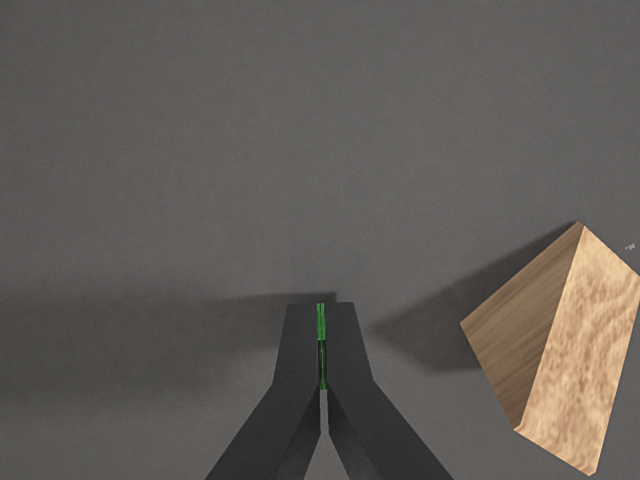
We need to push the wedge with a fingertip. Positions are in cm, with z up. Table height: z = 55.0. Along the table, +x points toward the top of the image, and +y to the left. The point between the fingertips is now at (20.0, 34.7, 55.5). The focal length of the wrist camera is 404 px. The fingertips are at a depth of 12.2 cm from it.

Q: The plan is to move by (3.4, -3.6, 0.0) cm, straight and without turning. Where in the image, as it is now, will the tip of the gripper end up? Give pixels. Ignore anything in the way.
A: (458, 225)

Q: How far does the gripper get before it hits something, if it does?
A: All the way

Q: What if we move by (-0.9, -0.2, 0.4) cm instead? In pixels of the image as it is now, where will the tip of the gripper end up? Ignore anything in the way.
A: (326, 359)
